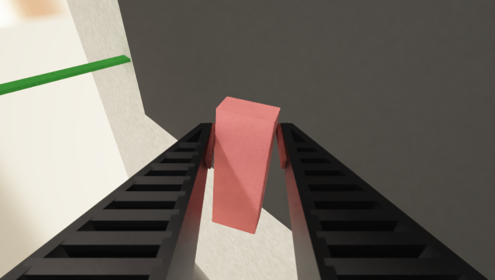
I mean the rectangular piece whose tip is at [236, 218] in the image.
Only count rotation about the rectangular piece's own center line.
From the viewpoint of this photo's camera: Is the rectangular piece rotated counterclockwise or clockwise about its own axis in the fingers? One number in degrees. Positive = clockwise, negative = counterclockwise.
+16
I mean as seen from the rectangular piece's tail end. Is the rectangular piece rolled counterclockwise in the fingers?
No
